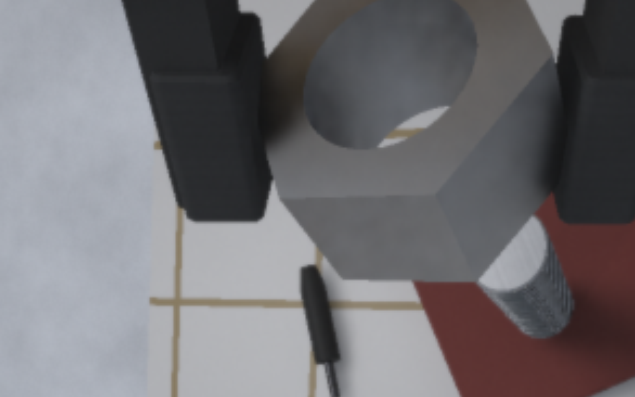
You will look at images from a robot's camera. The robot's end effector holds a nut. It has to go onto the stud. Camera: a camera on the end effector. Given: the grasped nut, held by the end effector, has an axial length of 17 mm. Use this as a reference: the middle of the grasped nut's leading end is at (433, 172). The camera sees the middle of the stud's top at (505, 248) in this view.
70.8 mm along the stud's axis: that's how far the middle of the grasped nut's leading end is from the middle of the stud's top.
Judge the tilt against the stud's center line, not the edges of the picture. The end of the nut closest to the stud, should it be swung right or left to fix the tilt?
It should be swung left.
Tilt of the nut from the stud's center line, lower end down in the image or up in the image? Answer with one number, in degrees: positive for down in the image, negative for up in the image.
+19
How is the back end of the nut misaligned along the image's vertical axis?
Tilted up
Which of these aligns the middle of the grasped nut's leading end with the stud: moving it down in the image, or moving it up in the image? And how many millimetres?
8.1 mm up
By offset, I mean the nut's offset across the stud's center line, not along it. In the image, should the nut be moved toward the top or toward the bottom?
Top
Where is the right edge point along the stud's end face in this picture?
(545, 245)
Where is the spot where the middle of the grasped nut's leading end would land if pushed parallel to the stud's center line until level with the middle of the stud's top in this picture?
(514, 285)
